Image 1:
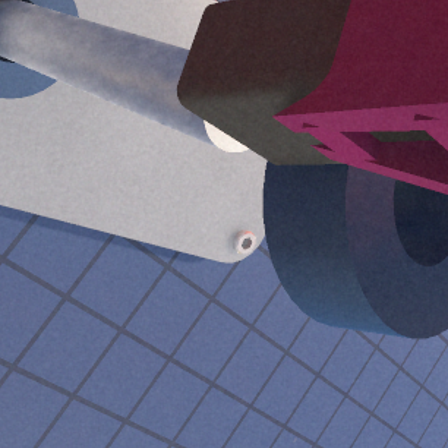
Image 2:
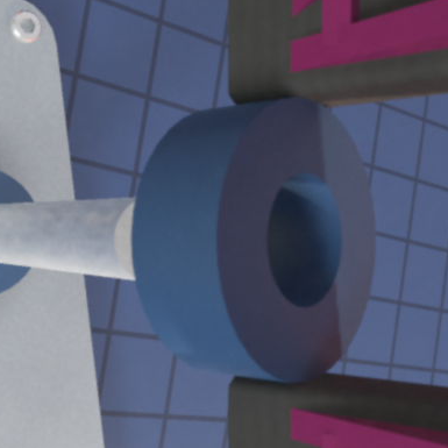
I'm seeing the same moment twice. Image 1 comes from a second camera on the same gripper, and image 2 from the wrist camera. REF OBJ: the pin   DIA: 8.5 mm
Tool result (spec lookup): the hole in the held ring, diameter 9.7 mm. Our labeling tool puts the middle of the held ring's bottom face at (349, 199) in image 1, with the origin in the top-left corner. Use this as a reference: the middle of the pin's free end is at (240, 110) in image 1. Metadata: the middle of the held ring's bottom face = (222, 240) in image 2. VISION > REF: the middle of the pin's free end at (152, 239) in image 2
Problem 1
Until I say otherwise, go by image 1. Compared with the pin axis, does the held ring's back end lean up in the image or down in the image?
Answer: Up

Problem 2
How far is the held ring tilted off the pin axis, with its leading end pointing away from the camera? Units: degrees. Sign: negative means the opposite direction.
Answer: -2

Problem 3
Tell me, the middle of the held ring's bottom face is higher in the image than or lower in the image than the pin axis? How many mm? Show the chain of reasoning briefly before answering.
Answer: Leading end at (349, 199), pin at (240, 110)
Gap along the axis ≈ 18.4 mm
Pushed straight on, it lands at (218, 145)
Its miss has a component of 40.5 px down in the image
Scale that way ≈ 10.28 px/mm
Offset = 40.5 / 10.28 = 3.9 mm
So: Lower, 3.9 mm

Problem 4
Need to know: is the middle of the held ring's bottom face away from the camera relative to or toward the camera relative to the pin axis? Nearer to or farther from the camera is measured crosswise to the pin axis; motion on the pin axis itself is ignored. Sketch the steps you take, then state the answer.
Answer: Image 1: leading end at (349, 199), pin at (240, 110)
Image 2: leading end at (222, 240), pin at (152, 239)
Let g be the gap along the axis, d the offset away from image 1's camera, and s the offset downward in image 1
s ≈ 3.9 mm
In image 1 it looks 10.6 mm out along the axis: 0.62 g + 0.78 d - 0.03 s = 10.6
In image 2 it looks -0.2 mm across the axis (down is positive): 0.98 d + 0.2 s = -0.2
Solving: g = 18.5 mm, d = -1.0 mm
So: Toward

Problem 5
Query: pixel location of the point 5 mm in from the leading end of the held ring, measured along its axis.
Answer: (399, 200)

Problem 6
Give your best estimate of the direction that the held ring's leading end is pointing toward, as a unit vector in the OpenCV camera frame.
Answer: [-0.78, 0.00, 0.63]

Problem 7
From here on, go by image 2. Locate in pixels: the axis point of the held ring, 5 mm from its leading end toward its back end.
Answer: (274, 240)

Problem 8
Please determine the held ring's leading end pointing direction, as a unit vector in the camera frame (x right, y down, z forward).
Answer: [-0.78, 0.00, 0.63]

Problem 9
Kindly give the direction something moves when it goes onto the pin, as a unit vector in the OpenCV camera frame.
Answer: [-0.57, -0.02, 0.82]

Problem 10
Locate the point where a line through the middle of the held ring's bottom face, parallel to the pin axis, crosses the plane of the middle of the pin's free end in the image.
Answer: (116, 236)

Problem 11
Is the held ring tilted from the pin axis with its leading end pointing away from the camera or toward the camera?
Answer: Toward

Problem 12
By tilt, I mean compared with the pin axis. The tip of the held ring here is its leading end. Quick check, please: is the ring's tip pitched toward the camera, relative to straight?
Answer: Yes
